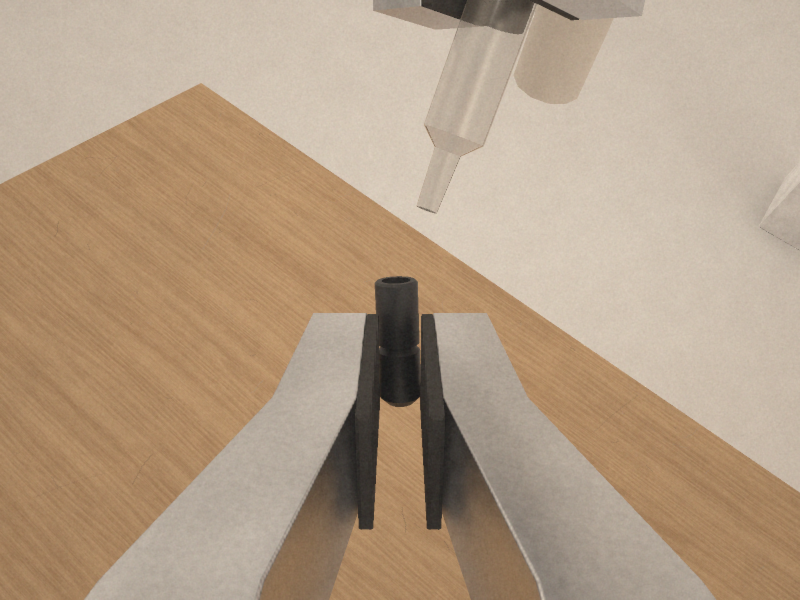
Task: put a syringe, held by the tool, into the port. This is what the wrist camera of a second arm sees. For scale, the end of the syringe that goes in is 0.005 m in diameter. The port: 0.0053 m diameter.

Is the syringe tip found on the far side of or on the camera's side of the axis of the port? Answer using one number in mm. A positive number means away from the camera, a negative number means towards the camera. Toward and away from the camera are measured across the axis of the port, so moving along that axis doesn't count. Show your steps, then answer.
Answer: Tip at [426, 209], port at [396, 280]
Gap along the axis ≈ 12.3 mm
Pushed straight in, it lands at [428, 275]
Its miss has a component of 3.4 px away from the camera
Scale that way ≈ 1.15 px/mm
Offset = 3.4 / 1.15 = 3.0 mm
Answer: 3.0

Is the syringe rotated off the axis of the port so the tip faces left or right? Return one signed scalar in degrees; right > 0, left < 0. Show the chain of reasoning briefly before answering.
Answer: Tip at [426, 209]
30 mm back along its center line: [487, 43]
If it were straight, that would be at [422, 33]
The difference has a component of 64.7 px right
At about 5.86 px/mm, that's 64.7 / 5.86 = 11.0 mm
Its back end leans asin(11.0 / 30) = 22° that way, so its tip points left
Answer: -22

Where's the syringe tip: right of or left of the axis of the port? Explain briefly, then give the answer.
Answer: Tip at [426, 209], port at [396, 280]
Gap along the axis ≈ 12.3 mm
Pushed straight in, it lands at [428, 275]
Its miss has a component of 32.3 px right
Scale that way ≈ 5.39 px/mm
Offset = 32.3 / 5.39 = 6.0 mm
Answer: Right

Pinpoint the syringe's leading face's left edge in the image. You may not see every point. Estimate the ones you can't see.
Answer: [416, 206]

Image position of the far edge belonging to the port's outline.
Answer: [396, 277]

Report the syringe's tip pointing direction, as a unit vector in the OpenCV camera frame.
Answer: [-0.33, 0.91, 0.24]
